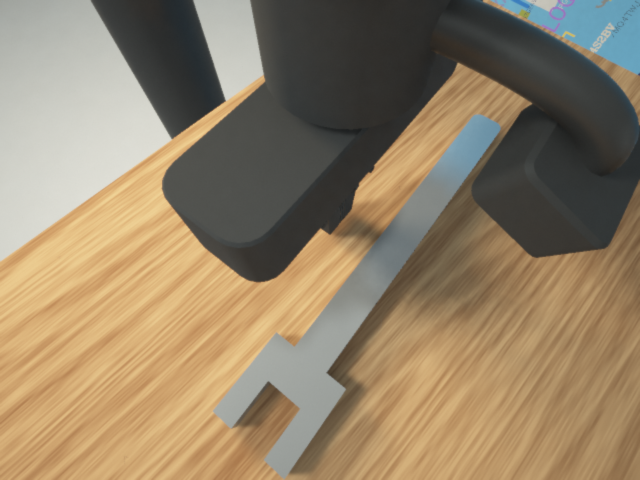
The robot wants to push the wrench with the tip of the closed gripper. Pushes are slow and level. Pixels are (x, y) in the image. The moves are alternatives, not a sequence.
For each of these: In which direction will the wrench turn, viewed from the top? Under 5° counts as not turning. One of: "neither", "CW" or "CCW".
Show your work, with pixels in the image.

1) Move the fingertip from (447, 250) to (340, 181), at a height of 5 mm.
Center of mass: (379, 268)
Looking along the push, its line passes 36 mm right of the center of mass.
Pushing on the right turns it counterclockwise.
Answer: CCW

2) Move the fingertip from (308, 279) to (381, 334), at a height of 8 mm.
Center of mass: (379, 268)
Looking along the push, its line passes 31 mm right of the center of mass.
Pushing on the right turns it counterclockwise.
Answer: CCW
